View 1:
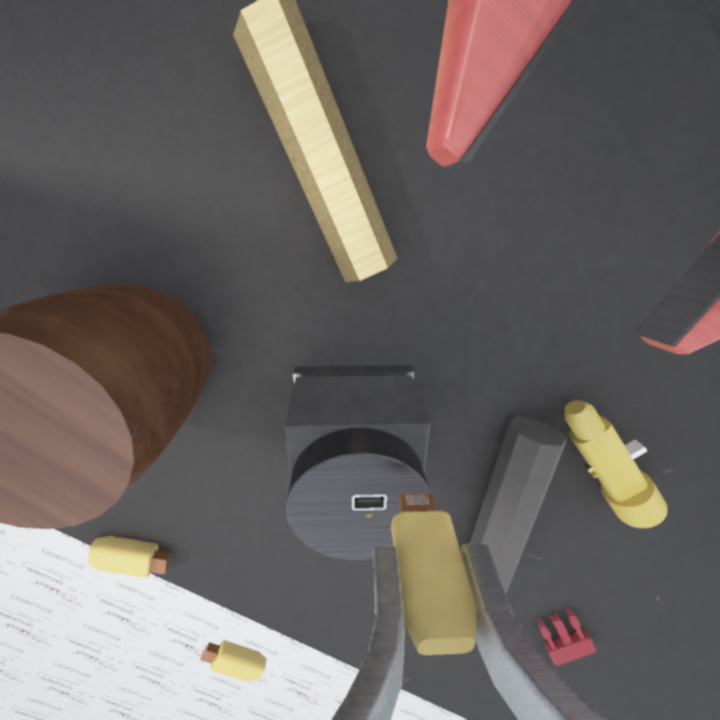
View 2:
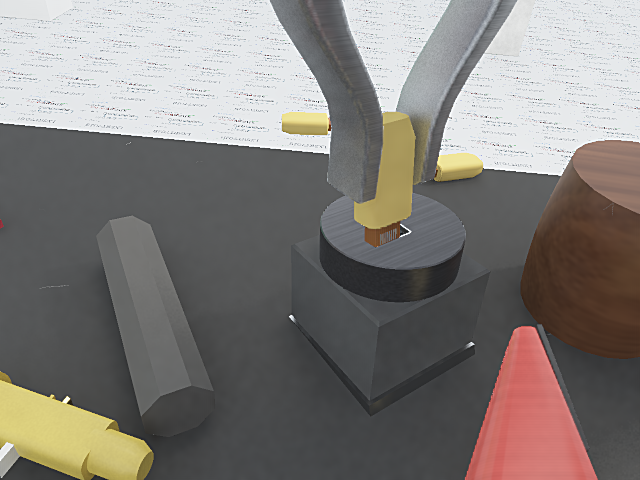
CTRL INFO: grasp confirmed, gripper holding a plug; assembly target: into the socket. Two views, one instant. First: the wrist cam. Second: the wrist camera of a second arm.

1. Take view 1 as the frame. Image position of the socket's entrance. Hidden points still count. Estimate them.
(369, 502)

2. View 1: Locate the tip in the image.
(415, 499)

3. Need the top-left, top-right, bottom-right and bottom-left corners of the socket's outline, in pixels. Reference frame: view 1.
(354, 496), (384, 496), (384, 508), (353, 509)

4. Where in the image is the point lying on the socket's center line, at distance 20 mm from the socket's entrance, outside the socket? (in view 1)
(374, 557)

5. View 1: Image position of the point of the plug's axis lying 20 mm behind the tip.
(429, 563)

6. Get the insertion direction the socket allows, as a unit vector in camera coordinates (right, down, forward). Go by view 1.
[-0.03, -0.41, 0.91]

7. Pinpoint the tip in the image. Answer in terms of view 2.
(382, 239)

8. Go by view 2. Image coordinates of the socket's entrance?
(393, 232)

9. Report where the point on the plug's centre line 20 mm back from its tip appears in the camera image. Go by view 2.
(383, 179)

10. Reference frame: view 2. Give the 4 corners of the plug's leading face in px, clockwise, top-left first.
(364, 241), (388, 231), (400, 237), (375, 248)

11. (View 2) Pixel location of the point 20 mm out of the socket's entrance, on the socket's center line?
(399, 180)

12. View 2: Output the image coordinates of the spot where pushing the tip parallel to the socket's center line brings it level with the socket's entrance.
(380, 259)

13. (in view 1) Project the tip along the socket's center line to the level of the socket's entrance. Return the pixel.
(410, 480)

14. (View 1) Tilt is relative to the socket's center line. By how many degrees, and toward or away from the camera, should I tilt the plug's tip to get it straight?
6 degrees, away from the camera.

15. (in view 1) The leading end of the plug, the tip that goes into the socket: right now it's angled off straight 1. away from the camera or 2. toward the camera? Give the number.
2

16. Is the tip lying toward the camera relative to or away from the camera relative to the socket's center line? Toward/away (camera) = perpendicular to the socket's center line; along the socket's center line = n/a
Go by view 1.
Toward

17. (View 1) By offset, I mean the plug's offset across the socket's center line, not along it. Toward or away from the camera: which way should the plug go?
Away from the camera

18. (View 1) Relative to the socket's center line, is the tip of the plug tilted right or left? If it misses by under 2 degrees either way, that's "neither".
neither

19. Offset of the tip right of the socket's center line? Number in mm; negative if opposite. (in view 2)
-3

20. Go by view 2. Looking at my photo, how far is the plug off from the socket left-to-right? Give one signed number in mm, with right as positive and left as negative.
-3 mm
